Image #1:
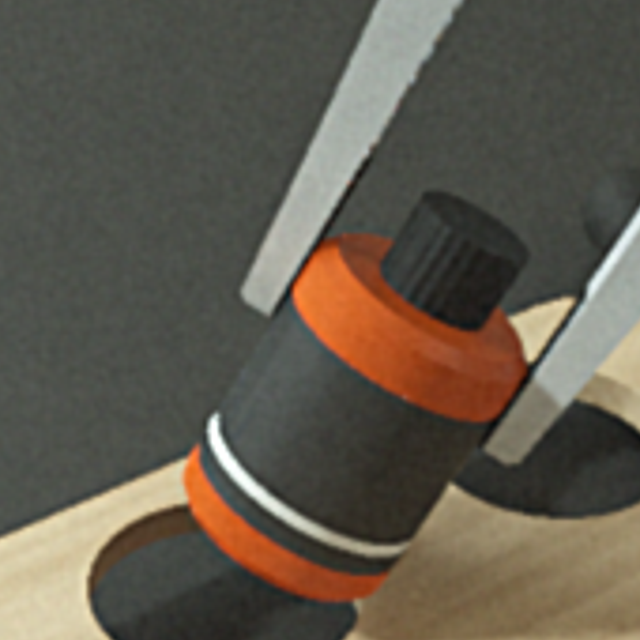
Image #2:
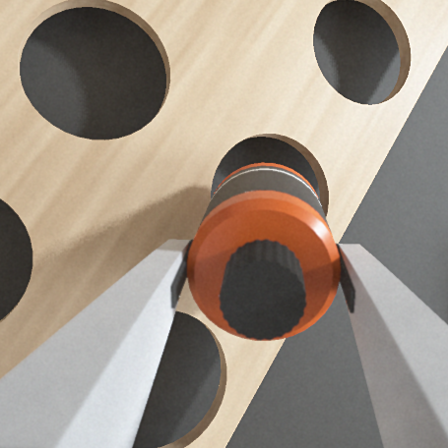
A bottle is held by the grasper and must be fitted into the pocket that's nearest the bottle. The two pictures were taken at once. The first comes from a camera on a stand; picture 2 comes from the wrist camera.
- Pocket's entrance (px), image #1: (224, 588)
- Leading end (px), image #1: (276, 534)
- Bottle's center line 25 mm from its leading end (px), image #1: (361, 403)
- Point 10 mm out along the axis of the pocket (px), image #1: (226, 537)
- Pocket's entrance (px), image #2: (272, 196)
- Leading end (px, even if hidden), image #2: (265, 216)
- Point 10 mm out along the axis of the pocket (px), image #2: (285, 195)
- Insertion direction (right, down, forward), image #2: [-0.38, 0.07, 0.92]
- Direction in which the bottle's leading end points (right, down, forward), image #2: [0.00, -0.23, 0.97]
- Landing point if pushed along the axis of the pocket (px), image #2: (256, 216)
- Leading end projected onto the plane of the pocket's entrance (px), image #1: (274, 571)
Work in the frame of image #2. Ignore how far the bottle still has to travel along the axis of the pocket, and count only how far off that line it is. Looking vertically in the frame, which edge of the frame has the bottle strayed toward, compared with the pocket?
The bottom edge
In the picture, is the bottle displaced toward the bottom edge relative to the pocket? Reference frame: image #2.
Yes
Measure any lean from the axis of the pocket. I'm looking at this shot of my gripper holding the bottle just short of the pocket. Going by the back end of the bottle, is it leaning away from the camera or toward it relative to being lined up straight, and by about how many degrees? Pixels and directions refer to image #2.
Toward the camera, 24.0°
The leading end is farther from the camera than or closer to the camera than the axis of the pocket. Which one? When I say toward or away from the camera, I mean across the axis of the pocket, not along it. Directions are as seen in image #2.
Closer
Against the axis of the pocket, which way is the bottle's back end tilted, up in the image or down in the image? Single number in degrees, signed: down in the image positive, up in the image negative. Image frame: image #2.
16.0
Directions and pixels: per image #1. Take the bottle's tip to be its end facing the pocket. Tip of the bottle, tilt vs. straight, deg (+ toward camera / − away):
11.7°
